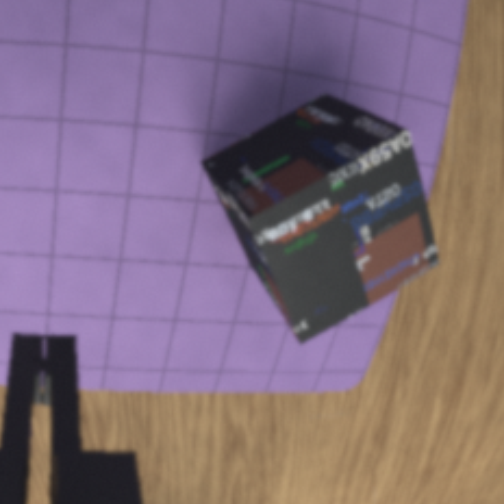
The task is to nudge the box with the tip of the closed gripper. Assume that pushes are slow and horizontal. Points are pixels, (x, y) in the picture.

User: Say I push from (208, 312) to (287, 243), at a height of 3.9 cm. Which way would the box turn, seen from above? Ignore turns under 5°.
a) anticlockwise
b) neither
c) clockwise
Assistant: b
